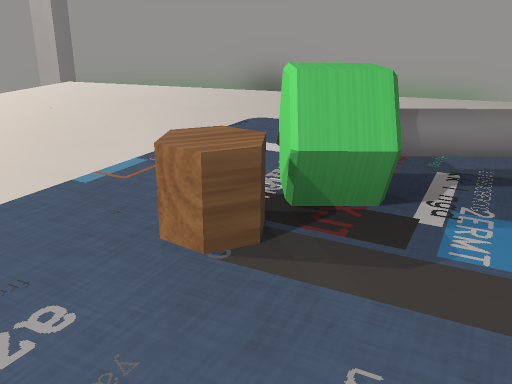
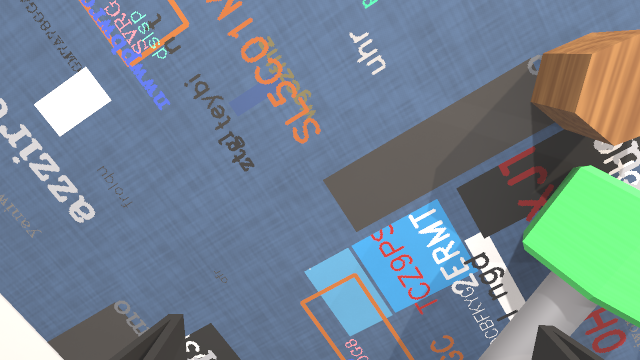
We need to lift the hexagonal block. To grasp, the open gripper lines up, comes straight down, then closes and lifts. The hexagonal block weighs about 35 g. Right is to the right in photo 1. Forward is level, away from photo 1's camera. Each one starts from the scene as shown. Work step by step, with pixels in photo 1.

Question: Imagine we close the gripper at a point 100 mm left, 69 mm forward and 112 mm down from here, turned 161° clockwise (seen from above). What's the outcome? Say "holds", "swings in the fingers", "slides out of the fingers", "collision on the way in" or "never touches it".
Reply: Open fingertips: [170, 180] and [334, 235]
Their height above the table: 12 mm
Way in: clear.
The fingers overlap it by 28 mm from their tips.
Width at the pads: 46 mm
Once gripped, the pads press on it head-on.
Weight: about 35 g
Center of mass: [213, 184], 7 mm horizontally from the middle of where it's gripped
The pads can hold that.
Answer: holds

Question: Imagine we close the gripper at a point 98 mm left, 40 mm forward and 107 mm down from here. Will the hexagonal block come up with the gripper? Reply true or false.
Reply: Open fingertips: [193, 184] and [320, 277]
Their height above the table: 17 mm
Way in: a finger hits the hexagonal block at [172, 134].
Answer: false

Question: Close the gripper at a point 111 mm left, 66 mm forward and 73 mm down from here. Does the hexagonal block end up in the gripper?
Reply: Open fingertips: [169, 96] and [273, 136]
Their height above the table: 50 mm
Way in: clear.
Between the pads: nothing. They close 10 mm short of it.
Answer: No.

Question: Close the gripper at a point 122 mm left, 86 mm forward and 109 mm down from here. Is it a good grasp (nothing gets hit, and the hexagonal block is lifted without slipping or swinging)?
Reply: Open fingertips: [159, 160] and [240, 220]
Their height above the table: 14 mm
Way in: clear.
The fingers overlap it by 26 mm from their tips.
Width at the pads: 40 mm
Once gripped, the pads press on it head-on.
Weight: about 35 g
Center of mass: [213, 184], 1 mm horizontally from the middle of where it's gripped
The pads can hold that.
Answer: Yes

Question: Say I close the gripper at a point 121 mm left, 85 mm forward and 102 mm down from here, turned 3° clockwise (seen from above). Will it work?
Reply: Open fingertips: [165, 145] and [236, 202]
Their height above the table: 22 mm
Way in: clear.
The fingers overlap it by 18 mm from their tips.
Width at the pads: 40 mm
Once gripped, the pads press on it head-on.
Weight: about 35 g
Center of mass: [213, 184], 2 mm horizontally from the middle of where it's gripped
The pads can hold that.
Answer: Yes.

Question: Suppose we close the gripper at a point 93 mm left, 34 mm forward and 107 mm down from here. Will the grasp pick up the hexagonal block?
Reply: Open fingertips: [202, 187] and [341, 286]
Their height above the table: 17 mm
Way in: a finger hits the hexagonal block at [220, 133].
Answer: No.
